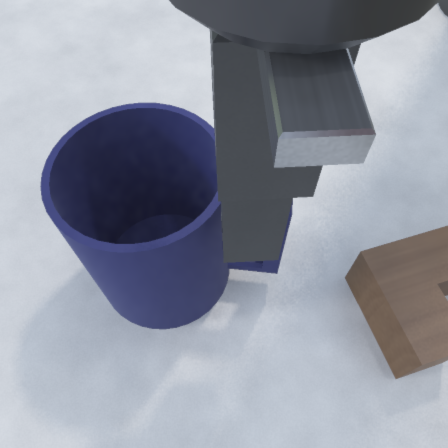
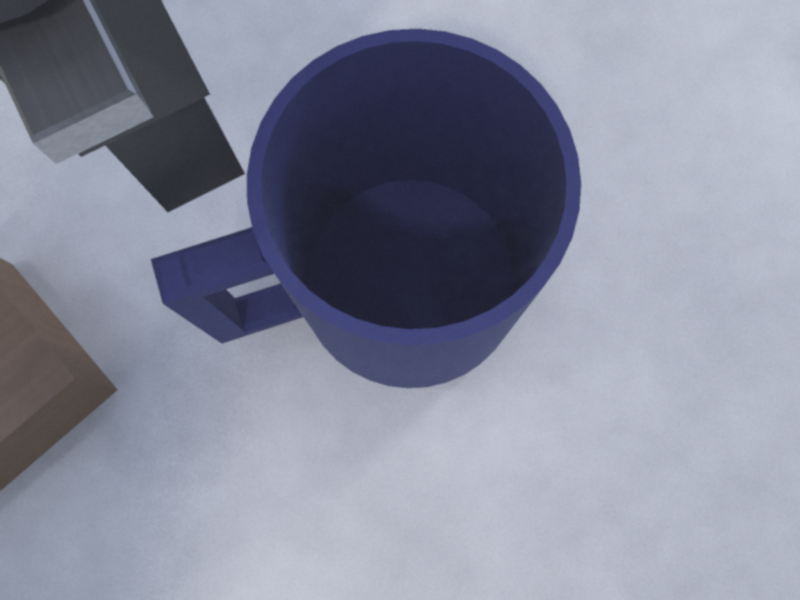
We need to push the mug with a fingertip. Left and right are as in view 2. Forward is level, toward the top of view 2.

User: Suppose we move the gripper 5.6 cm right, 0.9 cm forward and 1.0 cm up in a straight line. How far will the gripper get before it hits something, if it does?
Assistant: About 0.4 cm
